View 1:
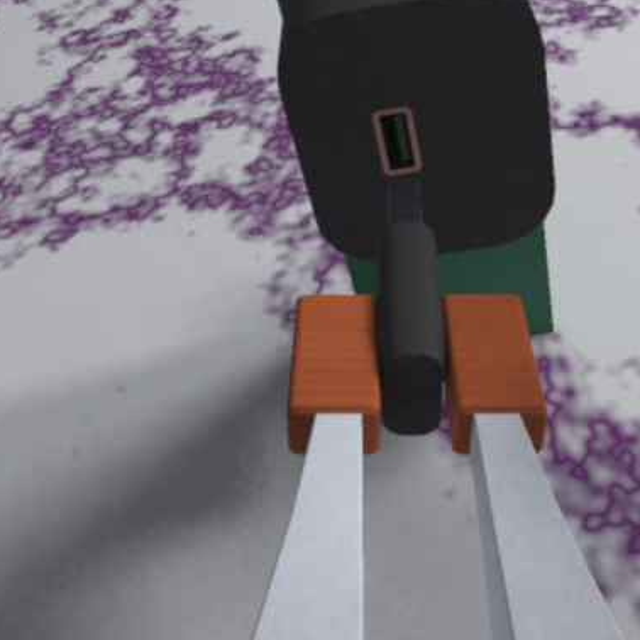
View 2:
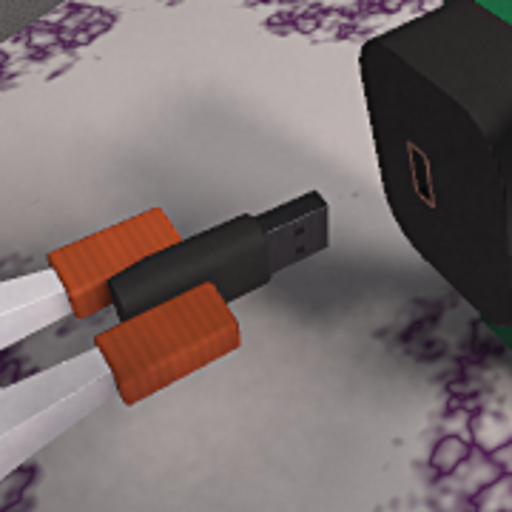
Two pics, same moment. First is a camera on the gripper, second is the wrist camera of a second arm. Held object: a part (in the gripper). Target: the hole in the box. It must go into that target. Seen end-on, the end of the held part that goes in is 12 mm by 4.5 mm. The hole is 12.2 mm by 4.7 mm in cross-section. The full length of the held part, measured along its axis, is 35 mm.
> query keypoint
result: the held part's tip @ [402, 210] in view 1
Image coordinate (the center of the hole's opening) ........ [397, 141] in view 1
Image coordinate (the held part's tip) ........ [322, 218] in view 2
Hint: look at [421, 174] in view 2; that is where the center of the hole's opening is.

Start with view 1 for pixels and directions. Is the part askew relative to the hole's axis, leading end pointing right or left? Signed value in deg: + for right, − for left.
1
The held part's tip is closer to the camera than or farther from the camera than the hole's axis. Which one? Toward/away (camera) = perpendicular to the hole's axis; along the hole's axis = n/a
closer
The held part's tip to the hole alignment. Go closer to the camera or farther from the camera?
farther
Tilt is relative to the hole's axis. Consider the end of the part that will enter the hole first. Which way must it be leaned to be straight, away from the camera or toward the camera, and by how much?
Toward the camera, 6°
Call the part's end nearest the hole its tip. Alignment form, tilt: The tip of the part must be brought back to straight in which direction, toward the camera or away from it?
The tip must be brought back 6° toward the camera.
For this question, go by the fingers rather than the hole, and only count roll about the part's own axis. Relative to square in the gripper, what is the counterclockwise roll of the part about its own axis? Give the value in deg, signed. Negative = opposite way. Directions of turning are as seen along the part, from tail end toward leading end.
0
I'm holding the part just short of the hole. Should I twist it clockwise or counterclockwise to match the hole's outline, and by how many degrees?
Counterclockwise, 10 degrees.
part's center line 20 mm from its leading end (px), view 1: [407, 303]
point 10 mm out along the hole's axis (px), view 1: [400, 179]
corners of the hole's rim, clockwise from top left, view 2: [410, 145], [425, 157], [432, 203], [418, 191]
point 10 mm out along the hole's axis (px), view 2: [377, 200]
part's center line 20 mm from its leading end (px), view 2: [214, 268]
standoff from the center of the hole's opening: 20.9 mm
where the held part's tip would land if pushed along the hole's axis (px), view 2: [419, 163]
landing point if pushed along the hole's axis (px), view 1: [395, 128]
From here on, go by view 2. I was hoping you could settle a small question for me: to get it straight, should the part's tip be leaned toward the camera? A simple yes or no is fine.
Yes
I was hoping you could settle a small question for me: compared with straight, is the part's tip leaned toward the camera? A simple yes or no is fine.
No
